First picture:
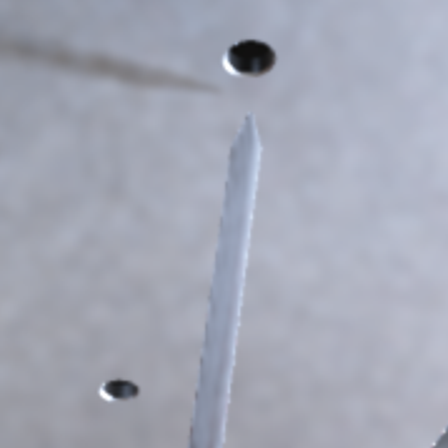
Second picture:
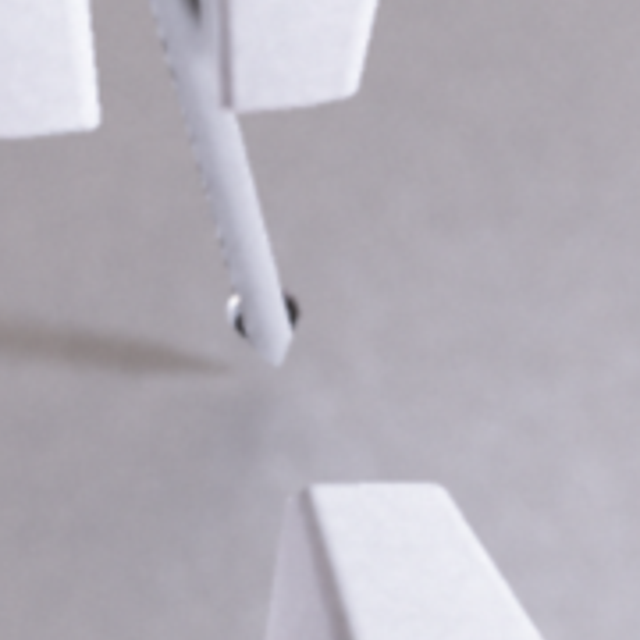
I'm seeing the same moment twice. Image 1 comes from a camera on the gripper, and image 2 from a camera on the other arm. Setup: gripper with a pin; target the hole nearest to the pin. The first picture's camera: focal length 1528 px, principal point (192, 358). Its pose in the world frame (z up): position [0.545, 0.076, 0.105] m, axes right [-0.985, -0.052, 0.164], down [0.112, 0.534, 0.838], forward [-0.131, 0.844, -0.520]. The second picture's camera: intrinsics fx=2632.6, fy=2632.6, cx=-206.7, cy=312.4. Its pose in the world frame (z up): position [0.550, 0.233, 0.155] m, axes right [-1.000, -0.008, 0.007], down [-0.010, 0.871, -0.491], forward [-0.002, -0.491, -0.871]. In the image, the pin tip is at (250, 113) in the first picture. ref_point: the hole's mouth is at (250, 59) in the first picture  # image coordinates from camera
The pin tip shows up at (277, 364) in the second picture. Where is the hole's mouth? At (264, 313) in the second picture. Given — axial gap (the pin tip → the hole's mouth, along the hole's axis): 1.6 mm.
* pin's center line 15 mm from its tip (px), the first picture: (229, 271)
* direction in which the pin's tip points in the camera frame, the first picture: [0.12, -0.84, 0.53]
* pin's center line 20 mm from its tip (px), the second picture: (225, 177)
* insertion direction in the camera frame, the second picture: [0.15, 0.51, 0.84]
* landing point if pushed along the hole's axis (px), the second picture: (277, 378)
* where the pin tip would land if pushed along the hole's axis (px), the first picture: (250, 98)

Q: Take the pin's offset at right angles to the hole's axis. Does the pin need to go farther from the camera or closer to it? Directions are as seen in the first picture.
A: Closer to the camera, by 4.2 mm.

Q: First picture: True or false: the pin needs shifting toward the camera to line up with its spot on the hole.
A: True

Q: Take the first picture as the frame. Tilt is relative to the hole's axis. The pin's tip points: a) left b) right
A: b

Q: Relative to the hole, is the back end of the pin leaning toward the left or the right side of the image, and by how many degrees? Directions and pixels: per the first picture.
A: Toward the left side, 7.7 degrees

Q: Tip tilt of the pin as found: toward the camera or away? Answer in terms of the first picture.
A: As found, the tip is tilted 1.5° toward the camera.

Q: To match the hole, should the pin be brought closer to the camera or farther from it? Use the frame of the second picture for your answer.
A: Farther

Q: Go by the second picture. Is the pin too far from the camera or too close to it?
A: Too close to the camera, by 4.1 mm.
